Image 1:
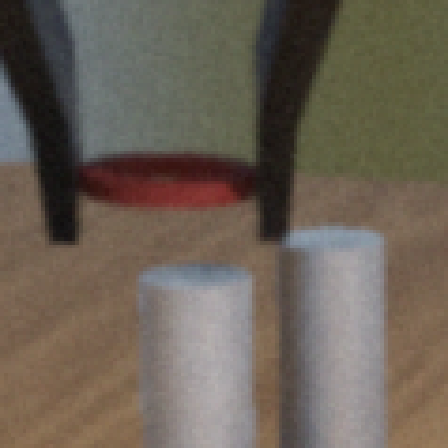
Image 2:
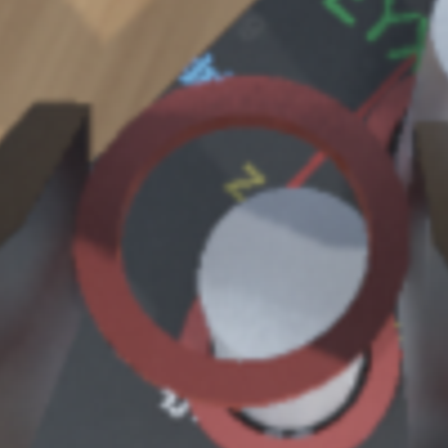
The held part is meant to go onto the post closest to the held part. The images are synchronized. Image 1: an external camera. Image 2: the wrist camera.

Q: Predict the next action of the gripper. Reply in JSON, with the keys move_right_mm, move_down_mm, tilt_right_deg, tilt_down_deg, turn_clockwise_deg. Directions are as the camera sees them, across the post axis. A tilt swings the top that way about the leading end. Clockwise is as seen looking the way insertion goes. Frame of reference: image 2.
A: {"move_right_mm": 4.6, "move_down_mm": 0.0, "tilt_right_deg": -2, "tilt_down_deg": 0, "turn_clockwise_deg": 0}
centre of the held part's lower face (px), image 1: (168, 192)
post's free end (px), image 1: (195, 276)
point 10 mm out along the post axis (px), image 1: (194, 221)
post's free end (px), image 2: (292, 276)
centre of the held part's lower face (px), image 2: (245, 242)
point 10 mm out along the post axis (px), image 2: (292, 256)
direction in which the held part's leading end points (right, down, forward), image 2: [-0.13, 0.36, 0.92]
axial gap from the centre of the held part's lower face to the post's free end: 15.3 mm
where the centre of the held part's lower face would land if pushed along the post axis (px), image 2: (249, 275)
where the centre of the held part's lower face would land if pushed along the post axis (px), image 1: (169, 276)
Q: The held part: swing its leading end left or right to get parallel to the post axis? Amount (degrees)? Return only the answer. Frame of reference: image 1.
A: right, 1.8°
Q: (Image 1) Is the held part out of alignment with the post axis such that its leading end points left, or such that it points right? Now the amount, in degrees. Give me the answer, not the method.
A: left, 1.8°
